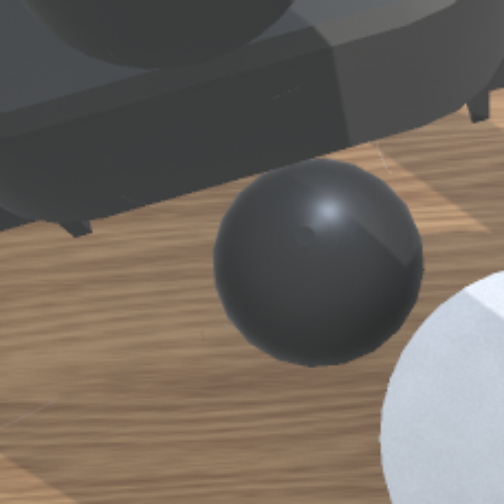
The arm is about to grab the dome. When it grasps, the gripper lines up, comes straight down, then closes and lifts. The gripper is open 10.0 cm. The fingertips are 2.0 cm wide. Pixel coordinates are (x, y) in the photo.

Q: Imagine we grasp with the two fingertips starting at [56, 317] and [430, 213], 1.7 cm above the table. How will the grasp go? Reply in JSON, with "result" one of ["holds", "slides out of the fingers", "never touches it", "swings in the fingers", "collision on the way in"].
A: {"result": "slides out of the fingers"}
